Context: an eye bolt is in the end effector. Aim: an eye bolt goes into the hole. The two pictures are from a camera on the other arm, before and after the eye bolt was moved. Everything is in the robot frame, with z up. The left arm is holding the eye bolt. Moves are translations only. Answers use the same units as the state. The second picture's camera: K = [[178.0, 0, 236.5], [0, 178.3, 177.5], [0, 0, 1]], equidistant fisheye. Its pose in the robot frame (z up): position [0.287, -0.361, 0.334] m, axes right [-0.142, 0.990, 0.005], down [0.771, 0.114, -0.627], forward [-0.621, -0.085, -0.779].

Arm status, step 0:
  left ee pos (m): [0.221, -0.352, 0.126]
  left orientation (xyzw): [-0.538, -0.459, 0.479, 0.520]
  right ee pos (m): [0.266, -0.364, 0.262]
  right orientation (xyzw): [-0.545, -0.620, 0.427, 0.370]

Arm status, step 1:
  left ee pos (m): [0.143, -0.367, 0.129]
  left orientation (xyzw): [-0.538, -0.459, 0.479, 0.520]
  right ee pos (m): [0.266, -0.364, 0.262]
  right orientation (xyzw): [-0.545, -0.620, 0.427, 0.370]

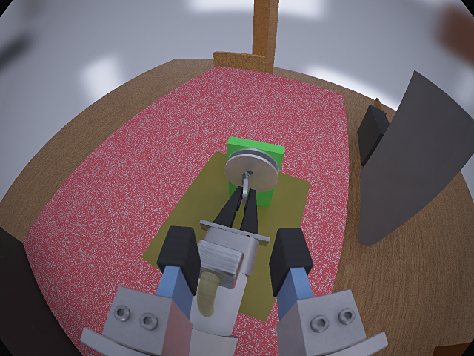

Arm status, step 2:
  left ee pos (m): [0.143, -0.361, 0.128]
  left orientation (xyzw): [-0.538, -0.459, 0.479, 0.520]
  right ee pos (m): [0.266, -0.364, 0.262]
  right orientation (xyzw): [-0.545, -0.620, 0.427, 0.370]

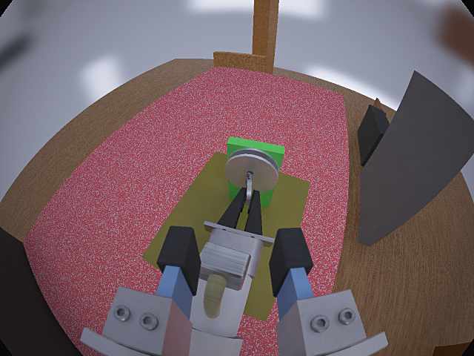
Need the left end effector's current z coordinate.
0.128 m

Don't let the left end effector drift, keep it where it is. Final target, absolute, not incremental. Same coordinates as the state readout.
[0.143, -0.361, 0.128]

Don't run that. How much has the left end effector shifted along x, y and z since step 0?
[-0.078, -0.009, 0.002]
